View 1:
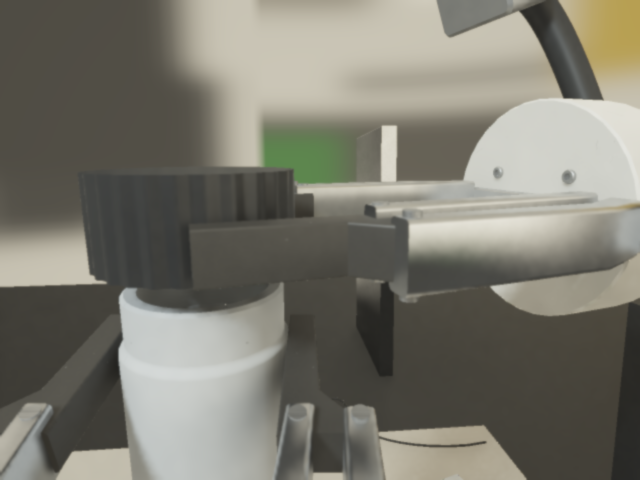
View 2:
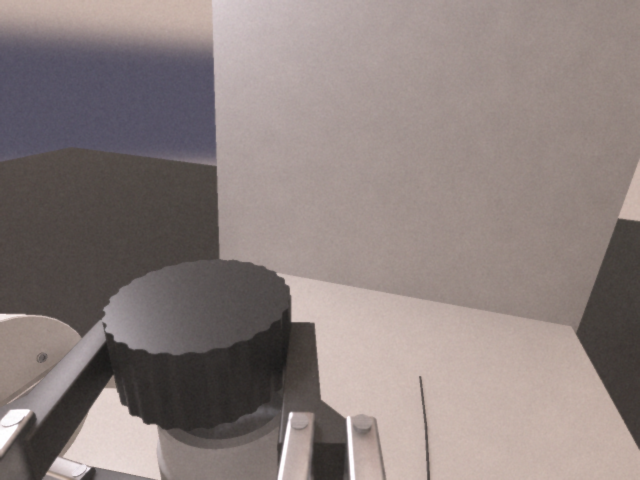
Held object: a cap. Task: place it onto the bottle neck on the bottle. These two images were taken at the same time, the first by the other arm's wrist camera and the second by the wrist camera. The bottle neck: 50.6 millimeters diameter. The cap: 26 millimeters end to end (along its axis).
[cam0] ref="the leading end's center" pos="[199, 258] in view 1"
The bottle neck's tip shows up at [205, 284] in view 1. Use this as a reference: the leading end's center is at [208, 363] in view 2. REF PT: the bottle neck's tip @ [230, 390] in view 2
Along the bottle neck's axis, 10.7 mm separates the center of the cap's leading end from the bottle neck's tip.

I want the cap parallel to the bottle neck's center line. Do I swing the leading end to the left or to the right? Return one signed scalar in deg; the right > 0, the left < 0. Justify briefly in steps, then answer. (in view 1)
Leading end at [199, 258]
20 mm back along its center line: [194, 192]
If it were straight, that would be at [195, 192]
The difference has a component of 0.1 px to the left
At about 3.57 px/mm, that's 0.1 / 3.57 = 0.0 mm
Its rear end leans asin(0.0 / 20) = 0° that way
So: 0
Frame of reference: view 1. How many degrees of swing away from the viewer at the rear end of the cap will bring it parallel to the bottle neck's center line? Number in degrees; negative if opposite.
-1
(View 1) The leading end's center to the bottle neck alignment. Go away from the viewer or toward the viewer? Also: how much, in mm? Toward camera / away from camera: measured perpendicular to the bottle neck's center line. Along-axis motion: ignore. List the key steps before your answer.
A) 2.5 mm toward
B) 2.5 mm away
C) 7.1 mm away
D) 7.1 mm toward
View 1: leading end at [199, 258], bottle neck at [205, 284]
View 2: leading end at [208, 363], bottle neck at [230, 390]
Let g be the gap along the axis, d the offset away from view 1's camera, and s the offset to the right in view 1
s ≈ -1.4 mm
In view 1 it looks 7.9 mm out along the axis: 0.95 g + 0.31 d = 7.9
In view 2 it looks -6.3 mm across the axis (right is positive): 0.95 d - 0.31 s = -6.3
Solving: g = 10.6 mm, d = -7.1 mm
So: C
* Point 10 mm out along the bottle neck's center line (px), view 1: [203, 254]
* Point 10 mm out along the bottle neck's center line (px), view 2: [227, 368]
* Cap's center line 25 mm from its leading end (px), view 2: [202, 301]
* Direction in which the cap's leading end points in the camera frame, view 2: [-0.02, 0.93, 0.37]
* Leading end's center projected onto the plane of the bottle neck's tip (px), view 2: [211, 387]
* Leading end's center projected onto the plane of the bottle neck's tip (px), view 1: [201, 291]
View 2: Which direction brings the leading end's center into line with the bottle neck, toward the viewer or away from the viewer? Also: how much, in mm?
Toward, 3.7 mm
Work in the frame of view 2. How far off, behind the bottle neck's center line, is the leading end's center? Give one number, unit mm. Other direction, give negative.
+3.7
